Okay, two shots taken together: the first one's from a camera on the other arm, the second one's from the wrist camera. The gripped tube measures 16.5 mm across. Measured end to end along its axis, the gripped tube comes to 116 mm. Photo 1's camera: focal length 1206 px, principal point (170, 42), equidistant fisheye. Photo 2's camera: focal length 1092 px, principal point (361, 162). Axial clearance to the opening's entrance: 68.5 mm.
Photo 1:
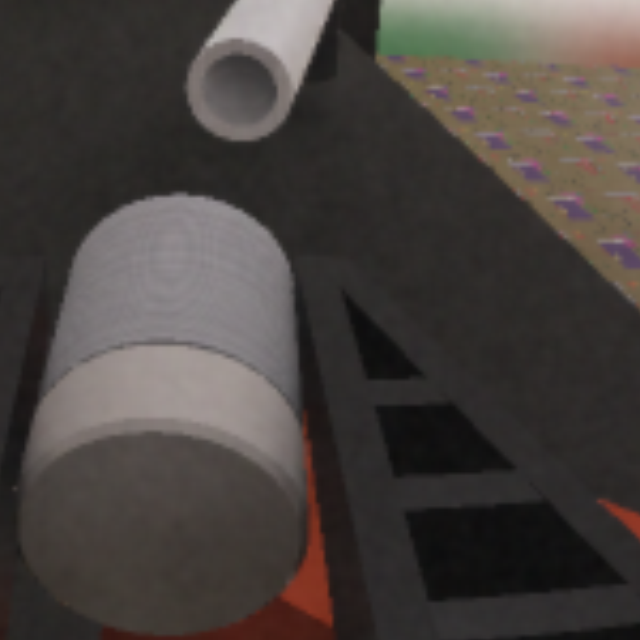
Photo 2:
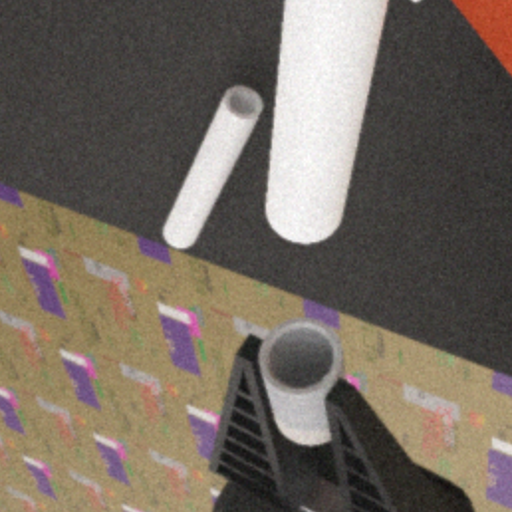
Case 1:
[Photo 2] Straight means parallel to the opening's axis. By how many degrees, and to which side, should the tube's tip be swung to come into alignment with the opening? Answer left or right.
9 degrees, right

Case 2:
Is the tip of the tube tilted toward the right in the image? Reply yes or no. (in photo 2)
no

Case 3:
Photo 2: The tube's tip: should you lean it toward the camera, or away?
toward
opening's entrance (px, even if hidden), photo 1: (181, 295)
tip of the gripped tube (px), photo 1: (239, 90)
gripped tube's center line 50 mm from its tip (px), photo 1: (284, 7)
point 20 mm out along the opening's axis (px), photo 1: (189, 205)
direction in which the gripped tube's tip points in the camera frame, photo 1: [-0.23, 0.28, -0.93]
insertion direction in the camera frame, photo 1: [-0.05, 0.33, -0.94]
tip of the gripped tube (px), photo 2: (304, 209)
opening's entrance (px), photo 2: (300, 355)
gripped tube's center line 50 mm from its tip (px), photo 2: (325, 68)
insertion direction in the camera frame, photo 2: [0.05, 0.58, 0.81]
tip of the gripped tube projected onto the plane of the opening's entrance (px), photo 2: (328, 350)
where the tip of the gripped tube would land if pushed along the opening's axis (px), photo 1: (237, 336)
